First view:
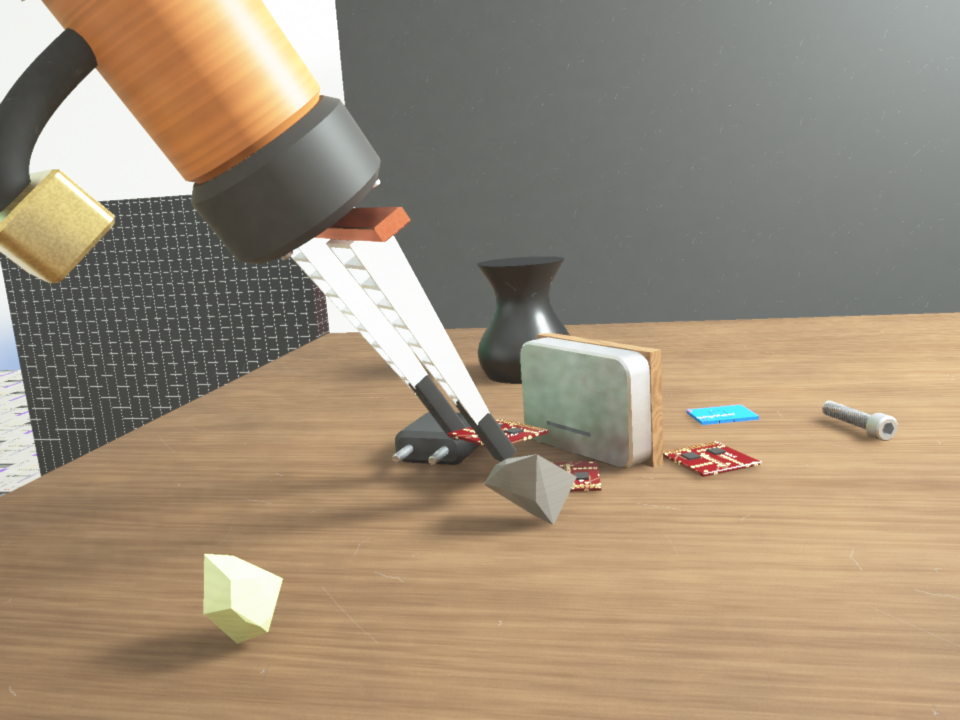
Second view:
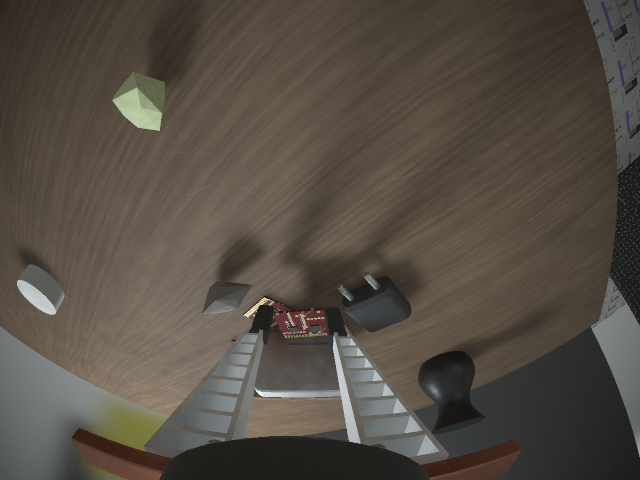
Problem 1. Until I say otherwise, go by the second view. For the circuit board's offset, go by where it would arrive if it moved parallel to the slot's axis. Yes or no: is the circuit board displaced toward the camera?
Yes
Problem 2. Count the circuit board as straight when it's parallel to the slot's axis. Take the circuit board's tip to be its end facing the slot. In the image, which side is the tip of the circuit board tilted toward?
Right
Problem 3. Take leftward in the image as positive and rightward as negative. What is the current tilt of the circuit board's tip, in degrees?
-6.5°
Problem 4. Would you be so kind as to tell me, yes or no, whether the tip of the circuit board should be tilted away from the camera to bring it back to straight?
No
